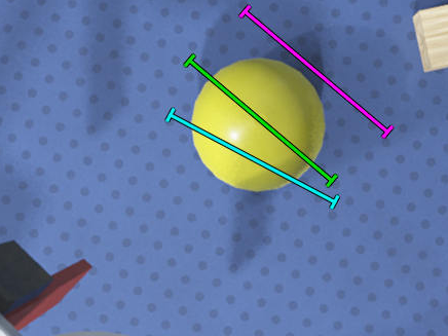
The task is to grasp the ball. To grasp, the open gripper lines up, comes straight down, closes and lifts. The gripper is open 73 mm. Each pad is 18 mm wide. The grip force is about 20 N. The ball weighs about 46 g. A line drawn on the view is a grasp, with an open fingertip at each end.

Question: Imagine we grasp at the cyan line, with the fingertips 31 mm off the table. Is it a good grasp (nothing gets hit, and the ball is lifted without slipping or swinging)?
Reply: Yes
